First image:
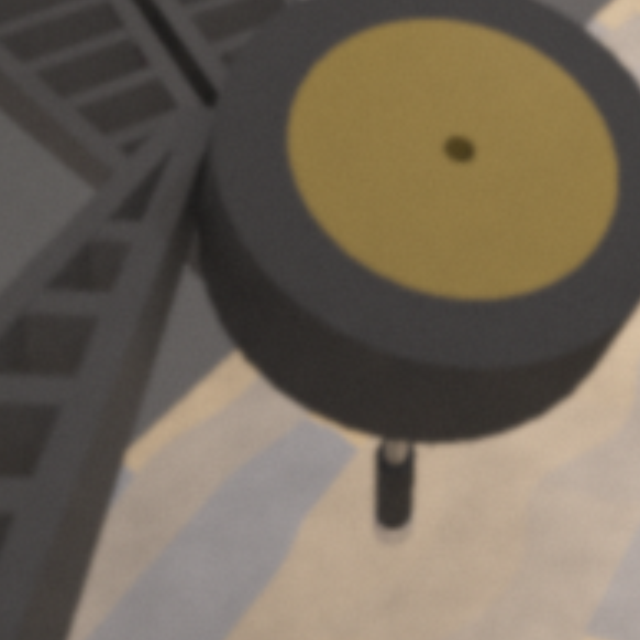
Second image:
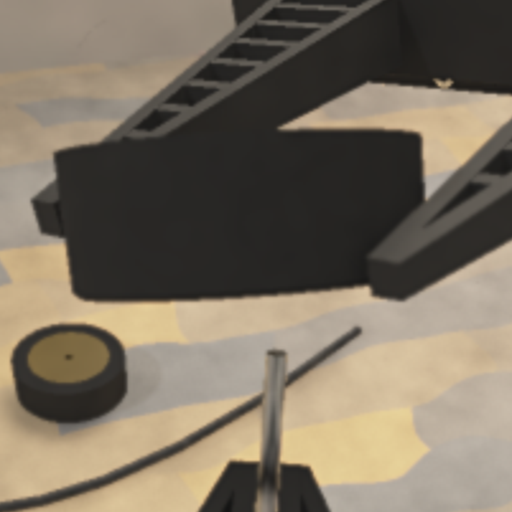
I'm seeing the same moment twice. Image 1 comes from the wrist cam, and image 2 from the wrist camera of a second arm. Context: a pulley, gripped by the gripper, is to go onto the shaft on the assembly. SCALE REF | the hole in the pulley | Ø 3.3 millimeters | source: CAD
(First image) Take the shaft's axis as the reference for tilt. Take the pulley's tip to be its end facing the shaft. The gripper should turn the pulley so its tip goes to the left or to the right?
So the tip goes to the right.
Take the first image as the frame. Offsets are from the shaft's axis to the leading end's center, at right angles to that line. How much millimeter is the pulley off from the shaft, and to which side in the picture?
2.1 mm to the right
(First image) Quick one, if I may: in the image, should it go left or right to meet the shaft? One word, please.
left
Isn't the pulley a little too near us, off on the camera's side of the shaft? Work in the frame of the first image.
No
